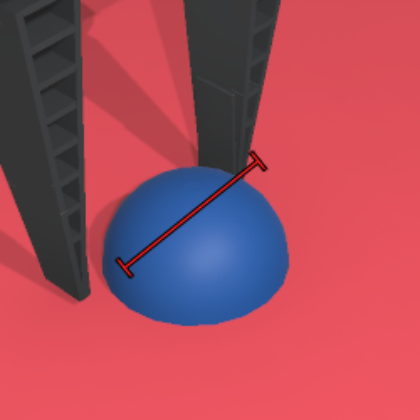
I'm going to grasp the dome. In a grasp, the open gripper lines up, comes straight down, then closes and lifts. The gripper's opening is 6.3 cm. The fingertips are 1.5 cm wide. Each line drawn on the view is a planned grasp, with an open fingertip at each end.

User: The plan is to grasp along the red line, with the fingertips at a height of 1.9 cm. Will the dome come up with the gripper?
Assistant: No
